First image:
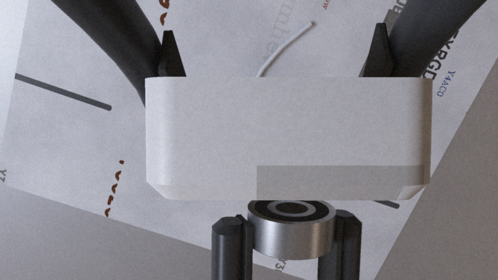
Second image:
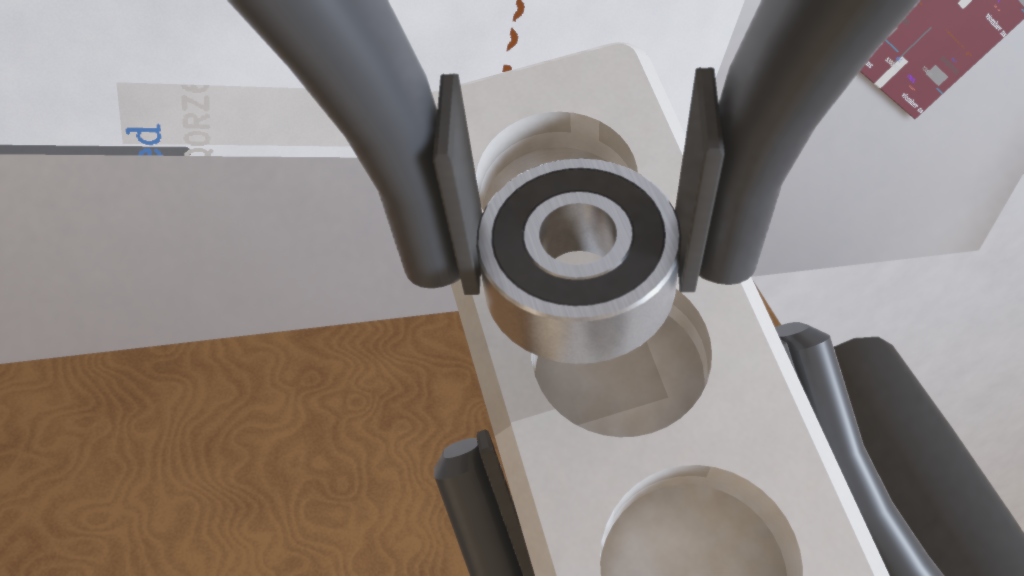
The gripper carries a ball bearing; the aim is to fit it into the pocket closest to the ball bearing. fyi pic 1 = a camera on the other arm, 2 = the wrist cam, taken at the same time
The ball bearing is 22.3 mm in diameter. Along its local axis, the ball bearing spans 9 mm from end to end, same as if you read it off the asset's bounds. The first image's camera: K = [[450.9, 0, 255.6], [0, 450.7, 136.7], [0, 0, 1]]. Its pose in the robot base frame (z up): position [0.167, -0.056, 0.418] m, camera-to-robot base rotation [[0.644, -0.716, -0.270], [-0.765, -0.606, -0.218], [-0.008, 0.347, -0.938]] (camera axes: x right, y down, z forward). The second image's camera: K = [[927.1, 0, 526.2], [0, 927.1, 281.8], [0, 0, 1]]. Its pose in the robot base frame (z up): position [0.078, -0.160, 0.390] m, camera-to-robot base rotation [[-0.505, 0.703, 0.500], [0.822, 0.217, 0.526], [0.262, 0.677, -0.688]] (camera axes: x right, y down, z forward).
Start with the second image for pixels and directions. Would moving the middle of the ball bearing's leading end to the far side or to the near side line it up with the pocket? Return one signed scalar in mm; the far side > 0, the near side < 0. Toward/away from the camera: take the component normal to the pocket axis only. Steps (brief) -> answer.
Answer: The second image: leading end at (579, 280), pocket at (621, 350)
The first image: leading end at (291, 207), pocket at (277, 160)
Let g be the gap along the axis, d the offset away from the second image's camera, and s the offset to the right in the second image
s ≈ -5.3 mm
In the second image it looks 7.7 mm out along the axis: 0.39 g + 0.92 d + 0.05 s = 7.7
In the first image it looks 12.0 mm out along the axis: 0.99 g - 0.1 d + 0.04 s = 12.0
Solving: g = 12.7 mm, d = 3.3 mm
So: -3.3

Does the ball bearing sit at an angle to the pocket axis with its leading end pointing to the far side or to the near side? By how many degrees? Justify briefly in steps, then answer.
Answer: Leading end at (579, 280)
10 mm back along its center line: (577, 227)
If it were straight, that would be at (578, 237)
The difference has a component of 11.1 px to the far side
At about 8.12 px/mm, that's 11.1 / 8.12 = 1.4 mm
Its rear end leans asin(1.4 / 10) = 8° that way, so its leading end points to the near side
So: near side, 8°

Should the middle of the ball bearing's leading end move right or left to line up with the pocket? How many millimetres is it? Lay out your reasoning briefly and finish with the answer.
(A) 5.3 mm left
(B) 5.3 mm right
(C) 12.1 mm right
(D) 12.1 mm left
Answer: Leading end at (579, 280), pocket at (621, 350)
Gap along the axis ≈ 12.7 mm
Pushed straight in, it lands at (580, 324)
Its miss has a component of 41.5 px left
Scale that way ≈ 7.88 px/mm
Offset = 41.5 / 7.88 = 5.3 mm
So: B
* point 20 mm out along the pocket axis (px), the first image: (277, 242)
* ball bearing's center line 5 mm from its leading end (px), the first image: (290, 226)
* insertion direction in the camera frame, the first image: [0.00, -1.00, -0.06]
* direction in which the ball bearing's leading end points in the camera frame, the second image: [0.06, 0.57, 0.82]
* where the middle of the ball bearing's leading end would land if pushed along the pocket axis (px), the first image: (291, 157)

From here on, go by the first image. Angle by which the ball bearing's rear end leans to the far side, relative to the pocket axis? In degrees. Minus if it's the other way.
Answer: 7

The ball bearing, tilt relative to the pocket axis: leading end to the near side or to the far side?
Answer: near side
